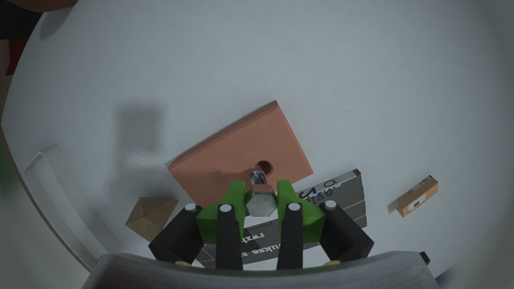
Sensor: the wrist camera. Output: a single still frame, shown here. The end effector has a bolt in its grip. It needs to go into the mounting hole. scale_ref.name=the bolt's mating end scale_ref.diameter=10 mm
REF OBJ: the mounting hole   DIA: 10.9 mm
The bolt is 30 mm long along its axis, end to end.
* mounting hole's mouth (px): x=263, y=169
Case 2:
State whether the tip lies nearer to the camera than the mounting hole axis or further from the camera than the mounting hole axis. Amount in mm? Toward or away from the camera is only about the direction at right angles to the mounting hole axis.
further, 2.3 mm
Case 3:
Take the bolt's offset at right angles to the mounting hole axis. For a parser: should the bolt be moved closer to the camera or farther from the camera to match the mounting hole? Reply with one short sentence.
It should be moved closer to the camera.
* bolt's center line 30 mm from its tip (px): x=261, y=205
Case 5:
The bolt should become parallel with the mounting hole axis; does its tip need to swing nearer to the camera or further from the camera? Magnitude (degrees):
nearer, 3°
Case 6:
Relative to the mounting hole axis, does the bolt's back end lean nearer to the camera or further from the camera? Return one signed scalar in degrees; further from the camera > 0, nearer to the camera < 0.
-3
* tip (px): x=257, y=176
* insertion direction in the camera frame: [0.02, -0.37, 0.93]
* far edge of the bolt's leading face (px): x=257, y=183
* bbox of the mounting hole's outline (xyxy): [254, 161, 271, 176]
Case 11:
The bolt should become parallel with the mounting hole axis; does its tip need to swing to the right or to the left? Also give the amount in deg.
right, 5°
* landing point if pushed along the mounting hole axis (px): x=257, y=172
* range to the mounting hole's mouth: 12.4 cm
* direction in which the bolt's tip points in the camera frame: [-0.07, -0.33, 0.94]
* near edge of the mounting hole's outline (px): x=263, y=161
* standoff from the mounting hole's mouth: 5.7 mm
